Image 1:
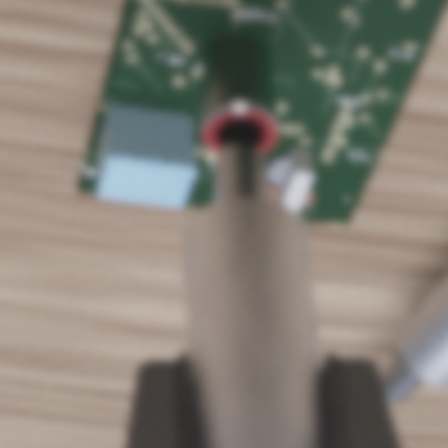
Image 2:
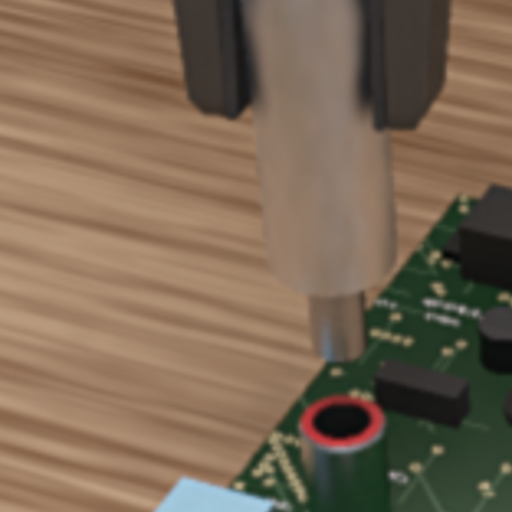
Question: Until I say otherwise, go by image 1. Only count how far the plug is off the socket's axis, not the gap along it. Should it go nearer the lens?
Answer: No
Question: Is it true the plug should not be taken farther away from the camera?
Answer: No
